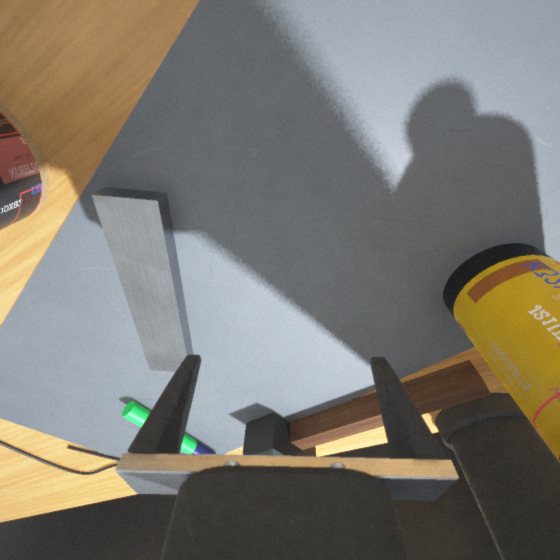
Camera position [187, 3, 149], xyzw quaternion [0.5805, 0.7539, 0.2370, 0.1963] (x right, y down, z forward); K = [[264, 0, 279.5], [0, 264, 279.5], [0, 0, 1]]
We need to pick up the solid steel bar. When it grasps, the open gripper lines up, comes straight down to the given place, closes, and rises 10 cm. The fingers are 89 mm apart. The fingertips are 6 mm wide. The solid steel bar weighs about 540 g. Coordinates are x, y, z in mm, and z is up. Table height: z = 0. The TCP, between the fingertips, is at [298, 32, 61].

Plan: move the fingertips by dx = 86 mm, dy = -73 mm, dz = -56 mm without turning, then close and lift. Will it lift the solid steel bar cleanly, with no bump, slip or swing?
No.
